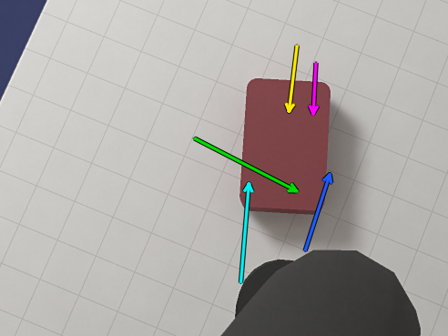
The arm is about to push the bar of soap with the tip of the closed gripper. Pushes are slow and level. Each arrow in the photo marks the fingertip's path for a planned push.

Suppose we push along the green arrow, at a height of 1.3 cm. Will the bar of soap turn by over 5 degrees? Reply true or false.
true
